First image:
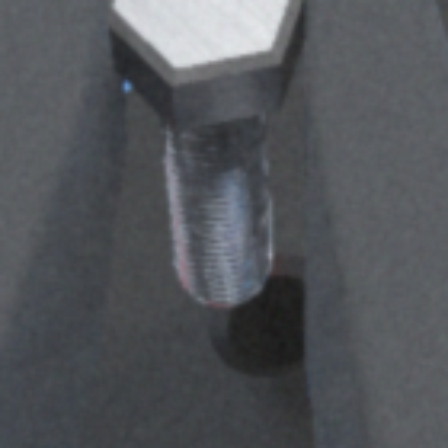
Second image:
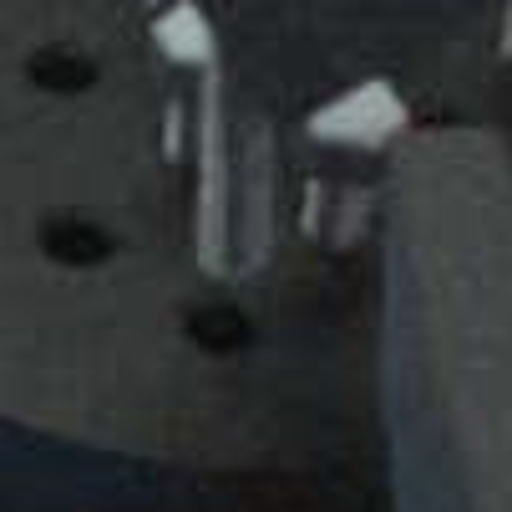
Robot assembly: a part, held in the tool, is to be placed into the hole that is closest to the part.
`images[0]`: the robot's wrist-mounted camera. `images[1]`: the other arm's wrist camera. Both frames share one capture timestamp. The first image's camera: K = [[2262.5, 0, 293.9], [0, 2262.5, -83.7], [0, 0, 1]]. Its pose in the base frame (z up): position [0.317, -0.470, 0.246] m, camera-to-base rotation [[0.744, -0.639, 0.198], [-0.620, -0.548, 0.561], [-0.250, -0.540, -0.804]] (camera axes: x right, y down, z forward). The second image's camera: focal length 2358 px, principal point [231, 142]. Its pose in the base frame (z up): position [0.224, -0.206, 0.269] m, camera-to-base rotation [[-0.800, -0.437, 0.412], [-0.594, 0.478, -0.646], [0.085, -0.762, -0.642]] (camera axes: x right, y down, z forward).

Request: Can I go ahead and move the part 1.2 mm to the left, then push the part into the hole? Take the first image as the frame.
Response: Not yet. That move goes the wrong way. Tilt the part's top 14 deg to the left, pivoting on its lower end. Shift the part 1.2 mm to the right. Then slide it straight in.
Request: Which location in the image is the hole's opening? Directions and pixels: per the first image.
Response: [271, 314]
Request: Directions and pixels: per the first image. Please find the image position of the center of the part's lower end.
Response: [223, 264]
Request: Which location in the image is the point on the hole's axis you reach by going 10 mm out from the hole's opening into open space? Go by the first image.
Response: [240, 266]
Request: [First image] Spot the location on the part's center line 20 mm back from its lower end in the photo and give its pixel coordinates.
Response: [216, 152]
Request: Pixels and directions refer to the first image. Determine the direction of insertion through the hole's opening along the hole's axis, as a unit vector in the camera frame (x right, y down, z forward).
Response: [0.25, 0.54, 0.80]
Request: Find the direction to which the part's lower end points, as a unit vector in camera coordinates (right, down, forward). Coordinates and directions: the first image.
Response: [0.00, 0.55, 0.83]
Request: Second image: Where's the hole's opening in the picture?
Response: [222, 320]
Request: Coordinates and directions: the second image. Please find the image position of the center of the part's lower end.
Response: [232, 261]
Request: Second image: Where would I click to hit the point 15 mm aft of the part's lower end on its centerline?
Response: [237, 144]
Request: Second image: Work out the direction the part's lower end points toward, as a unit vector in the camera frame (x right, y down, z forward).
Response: [-0.03, 0.90, 0.44]
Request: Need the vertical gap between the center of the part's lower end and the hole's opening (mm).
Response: 10.7
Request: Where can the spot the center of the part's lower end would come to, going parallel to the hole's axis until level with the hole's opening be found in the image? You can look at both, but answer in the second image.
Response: [225, 328]
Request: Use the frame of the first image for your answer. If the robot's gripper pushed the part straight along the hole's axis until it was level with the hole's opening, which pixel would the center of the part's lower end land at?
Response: [257, 316]
